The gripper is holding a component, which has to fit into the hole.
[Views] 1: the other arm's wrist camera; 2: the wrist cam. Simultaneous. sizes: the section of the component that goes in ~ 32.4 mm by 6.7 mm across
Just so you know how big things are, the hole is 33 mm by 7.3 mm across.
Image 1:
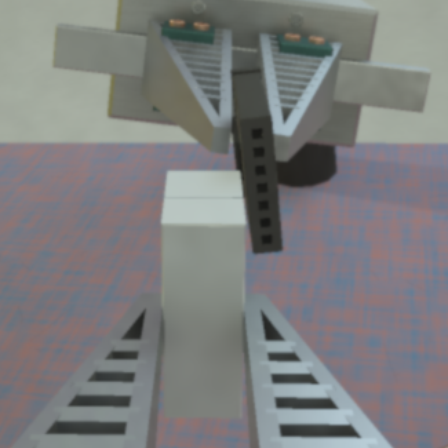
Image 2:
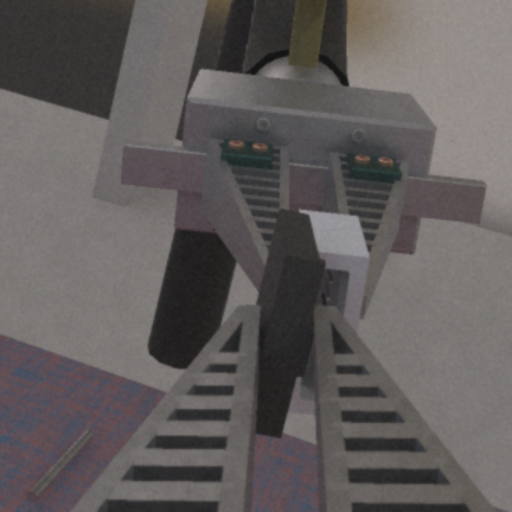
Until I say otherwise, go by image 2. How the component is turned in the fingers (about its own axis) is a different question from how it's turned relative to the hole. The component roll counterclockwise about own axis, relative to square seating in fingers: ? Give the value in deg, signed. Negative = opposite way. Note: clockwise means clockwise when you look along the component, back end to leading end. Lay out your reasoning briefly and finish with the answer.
Across its leading end, its midline runs from [261, 278] to [292, 285]
Square in the fingers, that would run from [261, 282] to [292, 281]
So it's rolled about 13° clockwise
Answer: -13

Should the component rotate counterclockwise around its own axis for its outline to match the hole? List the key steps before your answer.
Across its leading end, its midline runs from [261, 278] to [292, 285]
Matched to the hole, that would run from [261, 280] to [292, 283]
So it's rolled about 6° clockwise
Answer: Yes

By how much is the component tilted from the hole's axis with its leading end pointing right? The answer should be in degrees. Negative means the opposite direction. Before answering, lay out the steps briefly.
Leading end at [277, 281]
20 mm back along its center line: [281, 324]
If it were straight, that would be at [277, 331]
The difference has a component of 3.8 px right
At about 5.31 px/mm, that's 3.8 / 5.31 = 0.7 mm
Its back end leans asin(0.7 / 20) = 2° that way, so its leading end points left
Answer: -2

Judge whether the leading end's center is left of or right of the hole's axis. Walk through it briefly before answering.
Leading end at [277, 281], hole at [323, 336]
Gap along the axis ≈ 4.7 mm
Pushed straight in, it lands at [277, 271]
Its miss has a component of 41.9 px left
Scale that way ≈ 4.5 px/mm
Offset = 41.9 / 4.5 = 9.3 mm
Answer: Left

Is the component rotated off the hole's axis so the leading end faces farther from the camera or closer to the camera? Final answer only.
Farther

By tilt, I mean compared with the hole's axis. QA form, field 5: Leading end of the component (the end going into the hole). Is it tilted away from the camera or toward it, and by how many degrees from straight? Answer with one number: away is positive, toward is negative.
4°

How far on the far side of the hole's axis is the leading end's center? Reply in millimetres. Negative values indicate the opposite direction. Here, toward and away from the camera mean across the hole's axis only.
-16.6

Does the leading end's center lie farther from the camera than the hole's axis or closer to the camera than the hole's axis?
Closer
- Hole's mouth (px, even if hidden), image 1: [203, 259]
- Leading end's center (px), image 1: [262, 188]
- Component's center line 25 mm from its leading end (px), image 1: [252, 139]
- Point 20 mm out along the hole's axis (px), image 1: [203, 217]
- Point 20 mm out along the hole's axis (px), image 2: [330, 390]
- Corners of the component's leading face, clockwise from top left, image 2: [279, 207], [310, 214], [275, 353], [245, 348]
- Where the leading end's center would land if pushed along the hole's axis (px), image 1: [263, 197]

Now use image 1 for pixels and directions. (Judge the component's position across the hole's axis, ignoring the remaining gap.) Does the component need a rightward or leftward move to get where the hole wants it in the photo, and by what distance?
Leftward, 13.5 mm

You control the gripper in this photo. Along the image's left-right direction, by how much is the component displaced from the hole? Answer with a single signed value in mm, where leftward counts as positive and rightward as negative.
-13.5 mm
